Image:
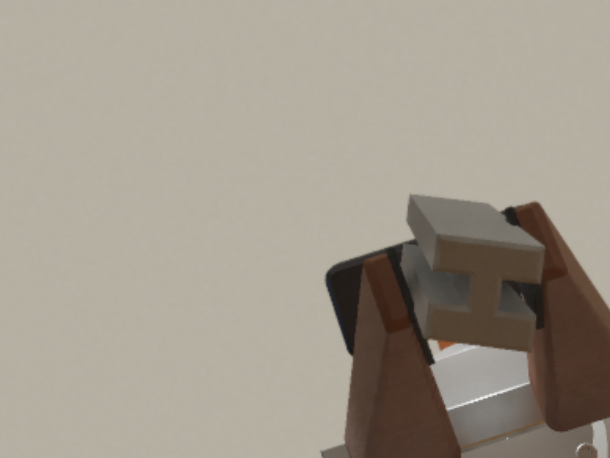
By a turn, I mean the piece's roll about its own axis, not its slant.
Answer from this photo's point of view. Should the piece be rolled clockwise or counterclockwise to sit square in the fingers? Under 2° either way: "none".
counterclockwise
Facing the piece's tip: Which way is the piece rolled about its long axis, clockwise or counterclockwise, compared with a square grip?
clockwise
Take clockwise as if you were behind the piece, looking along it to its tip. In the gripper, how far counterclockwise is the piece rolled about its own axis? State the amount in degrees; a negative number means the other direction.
+26
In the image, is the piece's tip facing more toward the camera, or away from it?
toward
